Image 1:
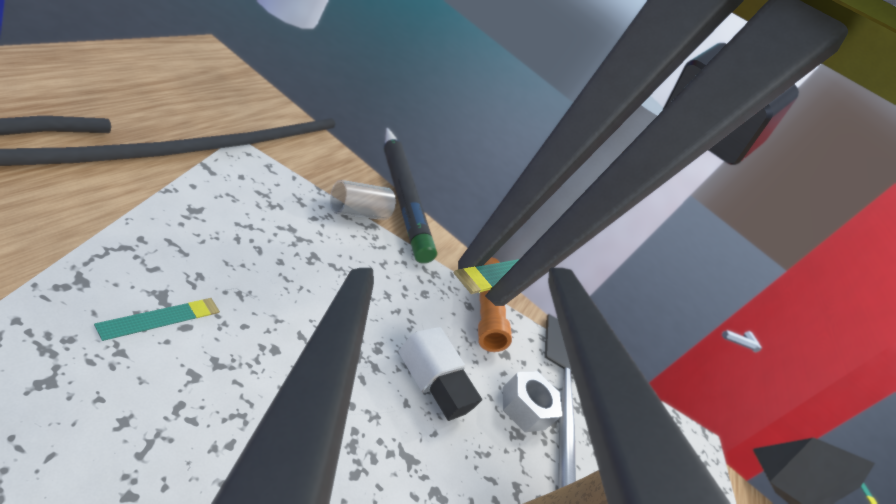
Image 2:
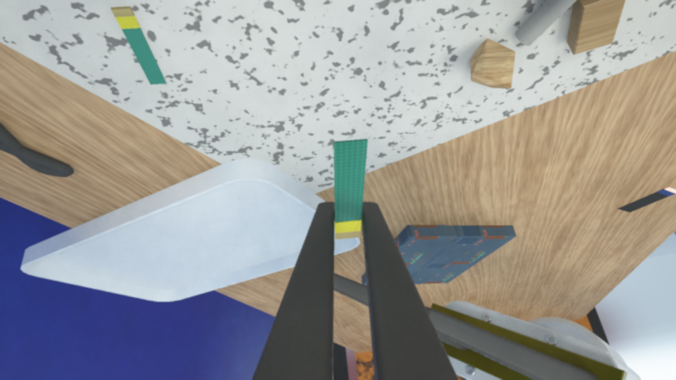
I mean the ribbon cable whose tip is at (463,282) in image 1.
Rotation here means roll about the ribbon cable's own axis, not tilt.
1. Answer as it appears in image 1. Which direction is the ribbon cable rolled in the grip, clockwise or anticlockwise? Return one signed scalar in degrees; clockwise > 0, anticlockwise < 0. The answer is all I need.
6.0
